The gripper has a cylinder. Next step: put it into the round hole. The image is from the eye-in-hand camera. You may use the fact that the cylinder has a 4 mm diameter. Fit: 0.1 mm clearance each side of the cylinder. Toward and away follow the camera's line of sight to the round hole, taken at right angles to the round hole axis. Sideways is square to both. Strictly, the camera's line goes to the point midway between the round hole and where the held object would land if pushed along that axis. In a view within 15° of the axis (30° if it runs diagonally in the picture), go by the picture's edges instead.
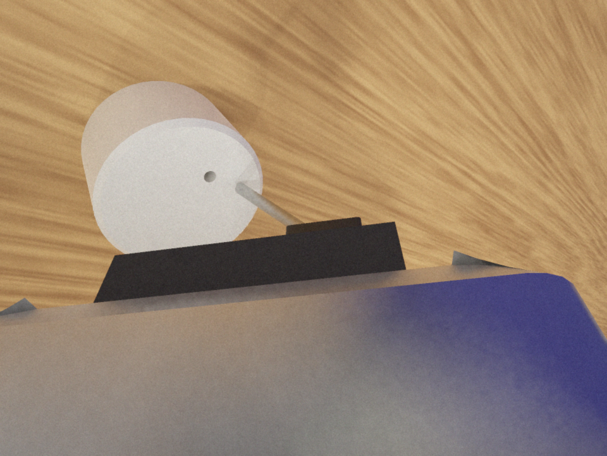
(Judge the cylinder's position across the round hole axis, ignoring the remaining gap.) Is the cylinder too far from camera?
Yes

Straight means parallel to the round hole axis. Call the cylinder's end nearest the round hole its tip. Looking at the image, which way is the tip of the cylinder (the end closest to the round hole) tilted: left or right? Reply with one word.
left

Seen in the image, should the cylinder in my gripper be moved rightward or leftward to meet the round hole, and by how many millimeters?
Leftward, 6.0 mm
